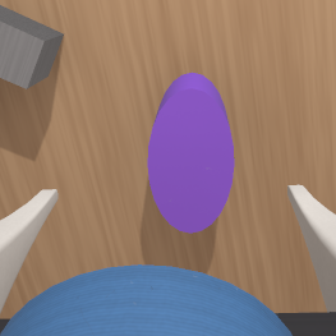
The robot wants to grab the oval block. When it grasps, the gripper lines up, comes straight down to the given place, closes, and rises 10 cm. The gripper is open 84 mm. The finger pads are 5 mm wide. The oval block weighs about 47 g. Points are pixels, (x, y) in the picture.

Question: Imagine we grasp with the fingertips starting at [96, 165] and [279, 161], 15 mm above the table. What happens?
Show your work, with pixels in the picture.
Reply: Way in: clear.
The fingers overlap it by 13 mm from their tips.
Width at the pads: 35 mm
Once gripped, the pads press on it about 5° from head-on.
Weight: about 47 g
Center of mass: [191, 150], 6 mm horizontally from the middle of where it's gripped
The pads can hold that.
Answer: It's held firmly, and lifts cleanly.
